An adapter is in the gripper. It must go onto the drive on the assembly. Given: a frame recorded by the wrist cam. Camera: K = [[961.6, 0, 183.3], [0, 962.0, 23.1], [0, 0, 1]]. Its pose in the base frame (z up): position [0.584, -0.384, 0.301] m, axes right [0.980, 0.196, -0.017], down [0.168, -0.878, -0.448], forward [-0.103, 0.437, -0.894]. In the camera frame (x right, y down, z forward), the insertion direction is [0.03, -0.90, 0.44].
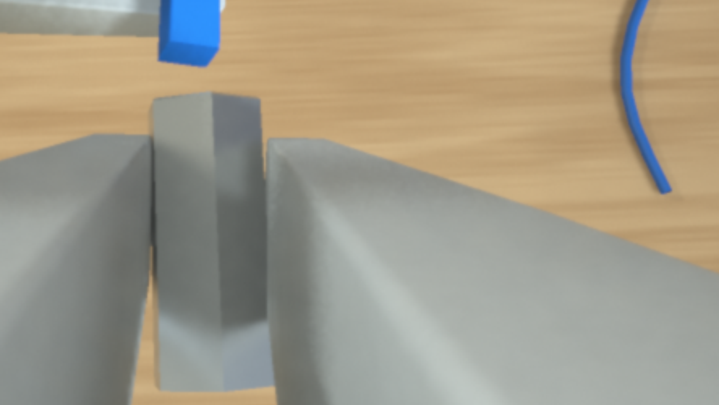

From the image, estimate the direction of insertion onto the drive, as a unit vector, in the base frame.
[-0.17, 0.99, 0.01]
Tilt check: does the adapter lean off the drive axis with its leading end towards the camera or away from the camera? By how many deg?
towards, 11°
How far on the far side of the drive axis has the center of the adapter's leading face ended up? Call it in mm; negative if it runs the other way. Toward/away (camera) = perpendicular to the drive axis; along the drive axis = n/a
-2
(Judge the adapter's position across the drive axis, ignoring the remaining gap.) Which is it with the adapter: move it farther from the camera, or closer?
Move it farther from the camera, 2 mm.
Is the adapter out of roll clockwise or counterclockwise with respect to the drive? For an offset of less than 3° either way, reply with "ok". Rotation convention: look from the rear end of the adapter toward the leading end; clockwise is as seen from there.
counterclockwise
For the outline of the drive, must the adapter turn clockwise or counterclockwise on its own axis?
clockwise
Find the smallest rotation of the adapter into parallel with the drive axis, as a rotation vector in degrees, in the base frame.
[-11, -2, -3]
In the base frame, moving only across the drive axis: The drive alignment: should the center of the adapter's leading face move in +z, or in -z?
-z
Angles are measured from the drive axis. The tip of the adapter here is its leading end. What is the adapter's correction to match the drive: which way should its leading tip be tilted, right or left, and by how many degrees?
Right, 4 degrees
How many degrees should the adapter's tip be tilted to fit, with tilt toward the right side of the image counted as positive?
4°
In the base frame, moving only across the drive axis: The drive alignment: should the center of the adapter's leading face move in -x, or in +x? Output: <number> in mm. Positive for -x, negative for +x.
+2
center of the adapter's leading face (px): (202, 103)
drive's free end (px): (188, 54)
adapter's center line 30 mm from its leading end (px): (213, 376)
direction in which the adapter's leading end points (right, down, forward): [-0.03, -0.96, 0.27]
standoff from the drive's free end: 7 mm
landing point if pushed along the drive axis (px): (203, 48)
